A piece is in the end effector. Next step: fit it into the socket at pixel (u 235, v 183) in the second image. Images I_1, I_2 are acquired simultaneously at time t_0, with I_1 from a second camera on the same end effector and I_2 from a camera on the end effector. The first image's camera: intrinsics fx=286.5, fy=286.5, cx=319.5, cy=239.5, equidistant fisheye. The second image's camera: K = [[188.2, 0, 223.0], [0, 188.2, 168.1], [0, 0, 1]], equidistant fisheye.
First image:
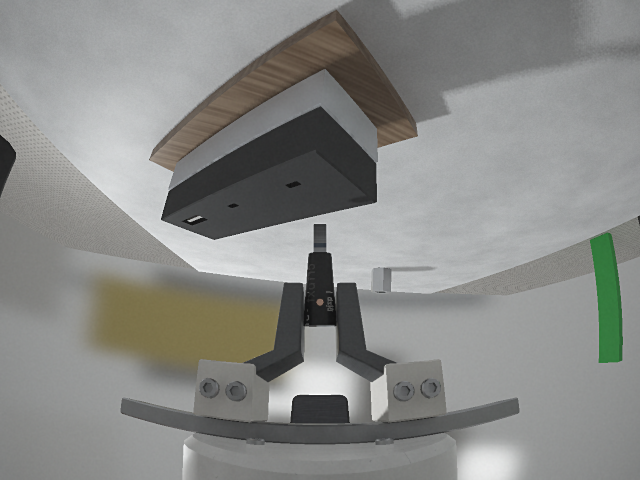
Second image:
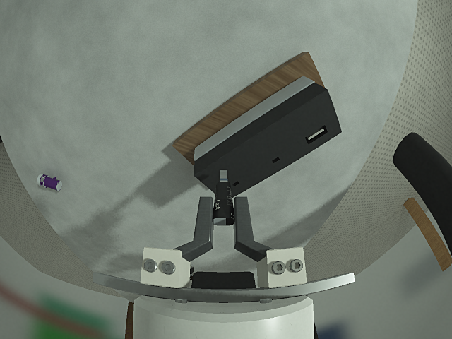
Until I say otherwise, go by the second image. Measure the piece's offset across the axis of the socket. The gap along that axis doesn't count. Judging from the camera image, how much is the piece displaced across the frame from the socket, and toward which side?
7.0 mm toward the left
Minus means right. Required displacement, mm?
-7.0 mm
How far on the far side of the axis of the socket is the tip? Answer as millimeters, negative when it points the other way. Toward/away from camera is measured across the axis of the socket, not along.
-19.4
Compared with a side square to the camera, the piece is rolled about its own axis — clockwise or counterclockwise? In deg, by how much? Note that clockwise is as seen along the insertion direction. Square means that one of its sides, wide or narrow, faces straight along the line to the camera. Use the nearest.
Unclear from this view: probably between 24° clockwise and 24° counterclockwise. A closer look or another angle would help.
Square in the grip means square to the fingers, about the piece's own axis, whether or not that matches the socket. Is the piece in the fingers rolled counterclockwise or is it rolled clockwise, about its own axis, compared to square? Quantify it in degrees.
Can't tell exactly from this view: somewhere between 7° clockwise and 23° counterclockwise. A closer look or another angle would help.
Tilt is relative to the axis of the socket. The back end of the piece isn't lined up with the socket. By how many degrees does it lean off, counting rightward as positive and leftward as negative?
-5°
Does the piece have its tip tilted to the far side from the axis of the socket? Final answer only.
no
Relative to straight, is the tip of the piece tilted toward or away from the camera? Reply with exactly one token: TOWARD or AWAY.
TOWARD
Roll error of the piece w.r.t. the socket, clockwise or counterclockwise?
clockwise
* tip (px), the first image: [320, 225]
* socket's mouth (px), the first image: [293, 184]
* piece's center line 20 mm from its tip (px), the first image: [320, 275]
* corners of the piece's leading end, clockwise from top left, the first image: [313, 224], [326, 224], [326, 226], [313, 226]
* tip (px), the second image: [223, 171]
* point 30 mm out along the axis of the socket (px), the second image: [241, 216]
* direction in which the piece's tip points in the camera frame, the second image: [0.00, -0.65, 0.76]
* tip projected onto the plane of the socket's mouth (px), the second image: [222, 164]
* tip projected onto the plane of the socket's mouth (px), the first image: [321, 208]
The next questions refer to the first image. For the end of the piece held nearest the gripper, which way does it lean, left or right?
right
